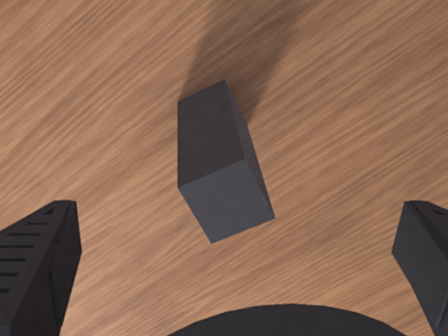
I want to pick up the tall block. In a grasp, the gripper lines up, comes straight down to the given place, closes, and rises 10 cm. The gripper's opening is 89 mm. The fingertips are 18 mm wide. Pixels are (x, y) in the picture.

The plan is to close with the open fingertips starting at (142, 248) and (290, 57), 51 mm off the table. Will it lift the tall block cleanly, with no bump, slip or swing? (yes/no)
yes
